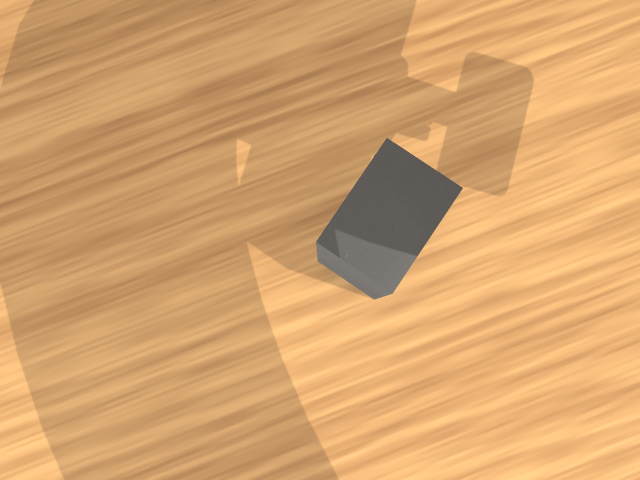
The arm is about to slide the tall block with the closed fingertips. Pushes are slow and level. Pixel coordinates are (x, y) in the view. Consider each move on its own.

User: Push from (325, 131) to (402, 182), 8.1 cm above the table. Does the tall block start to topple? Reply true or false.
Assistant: true

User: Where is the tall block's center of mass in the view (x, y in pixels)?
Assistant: (379, 230)

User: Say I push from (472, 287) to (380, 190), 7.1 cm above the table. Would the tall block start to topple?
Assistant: Yes
